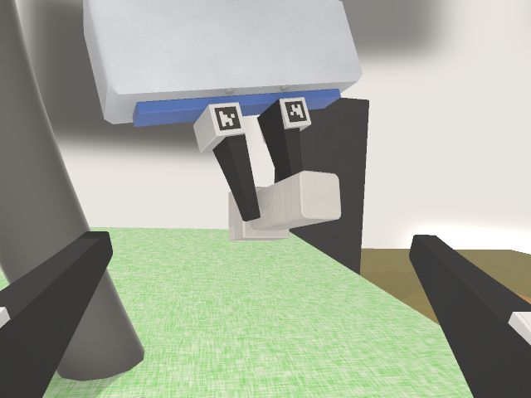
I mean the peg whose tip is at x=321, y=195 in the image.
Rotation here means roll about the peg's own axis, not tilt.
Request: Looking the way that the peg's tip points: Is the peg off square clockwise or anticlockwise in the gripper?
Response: anticlockwise
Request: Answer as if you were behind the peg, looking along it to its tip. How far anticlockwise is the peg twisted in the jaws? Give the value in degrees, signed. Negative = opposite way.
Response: 15
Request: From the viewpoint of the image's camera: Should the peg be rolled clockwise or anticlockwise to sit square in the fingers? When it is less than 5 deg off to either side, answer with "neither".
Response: anticlockwise
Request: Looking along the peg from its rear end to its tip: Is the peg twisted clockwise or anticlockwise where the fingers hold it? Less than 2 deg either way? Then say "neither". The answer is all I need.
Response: anticlockwise
